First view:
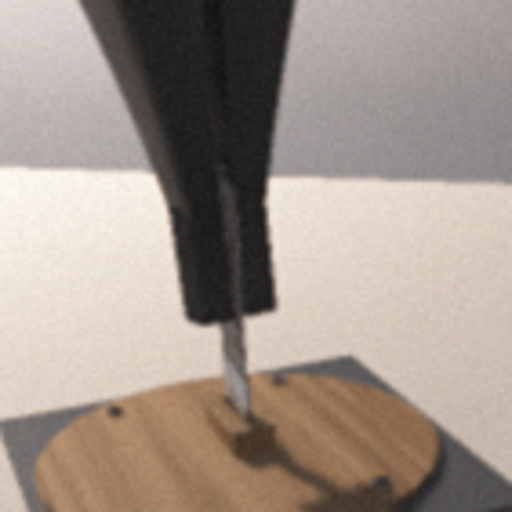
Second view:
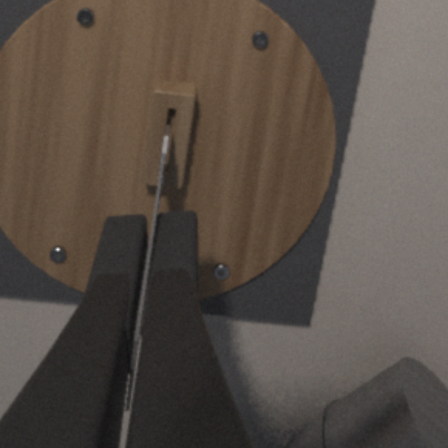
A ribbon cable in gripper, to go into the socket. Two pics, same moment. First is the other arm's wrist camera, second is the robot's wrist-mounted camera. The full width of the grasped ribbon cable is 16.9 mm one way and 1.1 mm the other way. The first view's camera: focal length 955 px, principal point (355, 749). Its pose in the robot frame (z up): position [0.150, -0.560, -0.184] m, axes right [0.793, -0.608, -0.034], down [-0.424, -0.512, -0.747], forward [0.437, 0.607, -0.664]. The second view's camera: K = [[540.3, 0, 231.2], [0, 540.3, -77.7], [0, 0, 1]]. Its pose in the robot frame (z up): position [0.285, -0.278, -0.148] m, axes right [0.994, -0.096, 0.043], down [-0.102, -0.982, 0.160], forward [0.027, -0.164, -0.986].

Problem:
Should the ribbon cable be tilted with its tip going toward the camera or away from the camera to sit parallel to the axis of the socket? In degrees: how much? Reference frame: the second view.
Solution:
away, 9°
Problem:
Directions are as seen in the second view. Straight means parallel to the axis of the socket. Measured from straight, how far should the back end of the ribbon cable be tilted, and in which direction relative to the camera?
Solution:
9°, toward the camera
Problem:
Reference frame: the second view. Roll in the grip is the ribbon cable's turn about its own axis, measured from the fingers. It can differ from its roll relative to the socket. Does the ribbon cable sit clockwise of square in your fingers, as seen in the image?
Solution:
Yes
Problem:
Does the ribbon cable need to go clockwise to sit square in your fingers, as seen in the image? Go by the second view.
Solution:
No
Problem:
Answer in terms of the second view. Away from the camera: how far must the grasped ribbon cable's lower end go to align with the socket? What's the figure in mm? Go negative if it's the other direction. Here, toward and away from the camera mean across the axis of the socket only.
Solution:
-2.3
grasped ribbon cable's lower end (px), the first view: (238, 407)
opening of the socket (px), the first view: (237, 409)
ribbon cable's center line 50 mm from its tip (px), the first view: (220, 184)
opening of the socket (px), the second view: (167, 141)
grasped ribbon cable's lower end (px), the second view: (164, 152)
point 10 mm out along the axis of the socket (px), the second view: (164, 164)
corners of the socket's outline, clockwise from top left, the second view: (168, 108), (176, 109), (167, 172), (159, 171)
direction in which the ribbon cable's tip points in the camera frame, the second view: [-0.01, -0.31, 0.95]
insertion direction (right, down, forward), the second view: [-0.04, -0.16, 0.99]
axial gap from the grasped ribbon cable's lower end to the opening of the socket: 1.5 mm
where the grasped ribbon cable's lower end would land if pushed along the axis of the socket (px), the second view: (165, 149)
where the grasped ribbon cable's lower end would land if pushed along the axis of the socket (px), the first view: (238, 413)
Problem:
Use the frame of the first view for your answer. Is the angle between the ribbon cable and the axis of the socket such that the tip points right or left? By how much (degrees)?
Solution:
left, 2°
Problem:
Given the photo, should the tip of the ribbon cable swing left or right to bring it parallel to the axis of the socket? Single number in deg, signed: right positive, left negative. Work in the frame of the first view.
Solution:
2
